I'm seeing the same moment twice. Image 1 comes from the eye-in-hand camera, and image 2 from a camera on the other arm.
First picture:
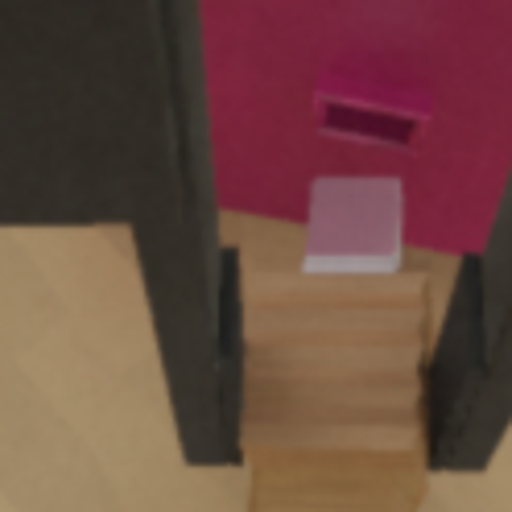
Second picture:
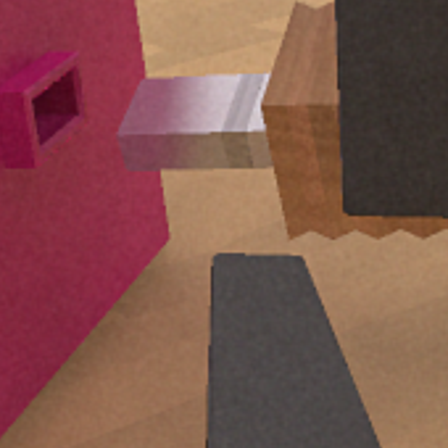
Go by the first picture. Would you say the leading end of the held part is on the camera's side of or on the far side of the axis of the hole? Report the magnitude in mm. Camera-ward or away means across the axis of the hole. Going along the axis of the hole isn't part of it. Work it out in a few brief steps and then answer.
The first picture: tip at [358, 188], hole at [367, 127]
The second picture: tip at [133, 124], hole at [59, 108]
Let g be the gap along the axis, d the offset away from the first picture's camera, and s the offset to the right in the first picture
s ≈ 0.0 mm
In the first picture it looks 8.9 mm out along the axis: 0.78 g + 0.63 d = 8.9
In the second picture it looks 2.1 mm across the axis (down is positive): 0.92 d - 0.39 s = 2.1
Solving: g = 9.6 mm, d = 2.3 mm
Answer: Far side, 2.3 mm
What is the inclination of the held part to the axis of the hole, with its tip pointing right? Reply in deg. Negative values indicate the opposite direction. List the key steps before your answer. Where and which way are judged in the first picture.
Tip at [358, 188]
30 mm back along its center line: [343, 374]
If it were straight, that would be at [329, 372]
The difference has a component of 14.2 px right
At about 7.66 px/mm, that's 14.2 / 7.66 = 1.9 mm
Its tail end leans asin(1.9 / 30) = 4° that way, so its tip points left
Answer: -4
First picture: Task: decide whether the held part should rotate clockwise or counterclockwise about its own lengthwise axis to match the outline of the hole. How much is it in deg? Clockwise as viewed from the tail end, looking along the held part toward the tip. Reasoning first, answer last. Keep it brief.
Across its tip, its midline runs from [318, 189] to [399, 188]
Matched to the hole, that would run from [318, 182] to [398, 194]
So it's rolled about 16° counterclockwise
Answer: Clockwise, 16 degrees
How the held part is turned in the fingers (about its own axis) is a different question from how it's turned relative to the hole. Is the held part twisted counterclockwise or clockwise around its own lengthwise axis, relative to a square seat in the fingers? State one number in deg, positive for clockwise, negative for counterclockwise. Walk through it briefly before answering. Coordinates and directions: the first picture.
Across its tip, its midline runs from [318, 189] to [399, 188]
Square in the fingers, that would run from [317, 185] to [399, 192]
So it's rolled about 10° counterclockwise
Answer: -10
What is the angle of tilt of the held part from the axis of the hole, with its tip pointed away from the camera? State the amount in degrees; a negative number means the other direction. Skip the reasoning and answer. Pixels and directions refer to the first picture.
0
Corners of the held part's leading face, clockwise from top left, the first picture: [315, 178], [397, 177], [400, 198], [320, 199]
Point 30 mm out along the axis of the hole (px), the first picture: [340, 301]
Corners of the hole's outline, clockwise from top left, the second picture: [34, 102], [76, 69], [83, 113], [42, 148]
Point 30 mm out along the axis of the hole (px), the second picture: [287, 105]
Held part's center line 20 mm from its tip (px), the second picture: [289, 119]
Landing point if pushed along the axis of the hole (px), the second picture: [63, 124]
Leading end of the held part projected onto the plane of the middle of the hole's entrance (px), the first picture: [366, 136]
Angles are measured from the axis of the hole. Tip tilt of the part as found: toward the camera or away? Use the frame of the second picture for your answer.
As found, the tip is tilted 3° toward the camera.
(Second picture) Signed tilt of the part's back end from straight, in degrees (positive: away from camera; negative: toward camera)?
+3°
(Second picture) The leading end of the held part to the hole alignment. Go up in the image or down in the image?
Up
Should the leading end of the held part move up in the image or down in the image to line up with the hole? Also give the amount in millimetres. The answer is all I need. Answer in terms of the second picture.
Up, 2.1 mm
